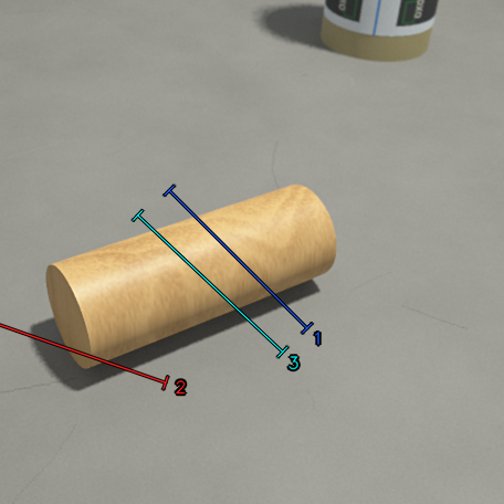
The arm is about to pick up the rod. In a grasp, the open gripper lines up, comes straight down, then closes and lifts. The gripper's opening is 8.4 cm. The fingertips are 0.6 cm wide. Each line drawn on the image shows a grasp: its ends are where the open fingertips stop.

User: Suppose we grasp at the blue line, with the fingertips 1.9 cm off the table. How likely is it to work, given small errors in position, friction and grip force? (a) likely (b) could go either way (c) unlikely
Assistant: a
